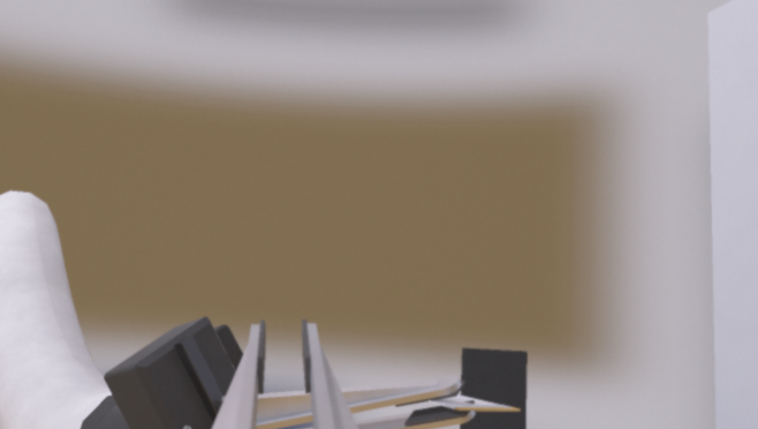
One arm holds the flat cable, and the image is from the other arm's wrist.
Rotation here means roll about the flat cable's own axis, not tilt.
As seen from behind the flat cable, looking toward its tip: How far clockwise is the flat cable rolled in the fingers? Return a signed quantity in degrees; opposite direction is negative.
-32
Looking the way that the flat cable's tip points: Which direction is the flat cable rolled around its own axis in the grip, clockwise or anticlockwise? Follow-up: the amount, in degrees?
anticlockwise, 32°
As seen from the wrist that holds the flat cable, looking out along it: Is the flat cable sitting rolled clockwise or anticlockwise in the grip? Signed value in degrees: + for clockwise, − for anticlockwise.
-32
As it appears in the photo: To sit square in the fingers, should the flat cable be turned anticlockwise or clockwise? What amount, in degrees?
anticlockwise, 32°
